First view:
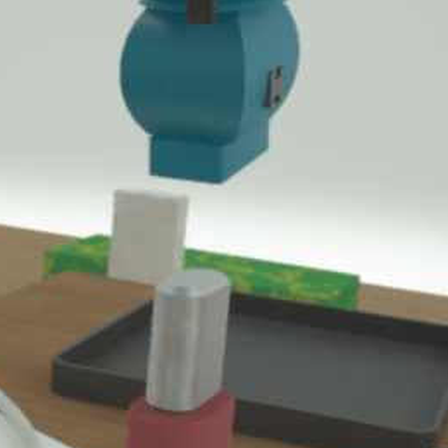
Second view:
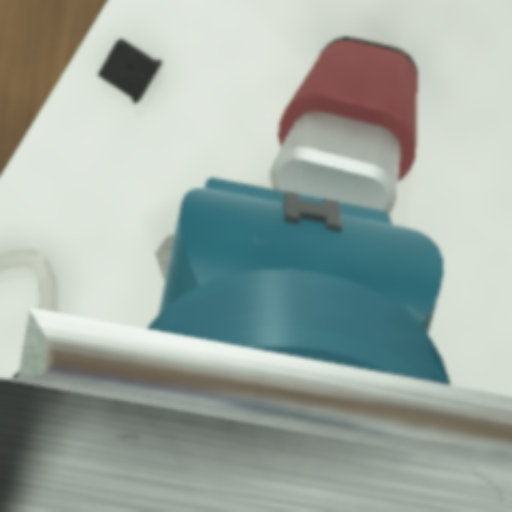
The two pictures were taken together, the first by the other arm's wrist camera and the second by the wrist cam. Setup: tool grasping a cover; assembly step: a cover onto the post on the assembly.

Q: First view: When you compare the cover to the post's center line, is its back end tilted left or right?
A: Left
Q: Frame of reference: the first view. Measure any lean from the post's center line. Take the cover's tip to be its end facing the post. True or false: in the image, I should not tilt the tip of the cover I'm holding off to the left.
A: False
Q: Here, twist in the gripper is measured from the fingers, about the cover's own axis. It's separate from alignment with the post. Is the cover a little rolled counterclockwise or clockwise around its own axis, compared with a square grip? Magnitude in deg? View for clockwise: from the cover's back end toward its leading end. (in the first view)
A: Clockwise, 14°
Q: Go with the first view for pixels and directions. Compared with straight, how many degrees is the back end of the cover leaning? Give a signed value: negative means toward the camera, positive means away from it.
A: -10°
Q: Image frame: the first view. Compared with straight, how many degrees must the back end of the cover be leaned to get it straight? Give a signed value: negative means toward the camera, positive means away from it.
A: +10°
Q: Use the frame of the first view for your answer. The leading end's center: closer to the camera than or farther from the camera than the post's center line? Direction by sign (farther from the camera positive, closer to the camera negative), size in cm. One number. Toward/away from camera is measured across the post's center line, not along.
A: 0.40
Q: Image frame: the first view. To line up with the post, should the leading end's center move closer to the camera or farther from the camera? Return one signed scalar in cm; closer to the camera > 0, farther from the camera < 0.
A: 0.40
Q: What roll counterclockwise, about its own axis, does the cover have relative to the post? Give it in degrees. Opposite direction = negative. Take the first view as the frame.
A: -1
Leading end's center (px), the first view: (210, 162)
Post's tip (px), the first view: (194, 277)
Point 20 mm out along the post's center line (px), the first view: (202, 191)
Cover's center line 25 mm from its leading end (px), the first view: (212, 53)
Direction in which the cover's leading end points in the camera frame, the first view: [0.02, 0.93, 0.37]
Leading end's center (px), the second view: (288, 242)
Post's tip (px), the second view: (331, 188)
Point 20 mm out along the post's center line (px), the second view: (318, 231)
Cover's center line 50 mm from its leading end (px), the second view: (292, 481)
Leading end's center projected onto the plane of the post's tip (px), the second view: (310, 184)
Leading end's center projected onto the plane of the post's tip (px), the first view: (200, 274)
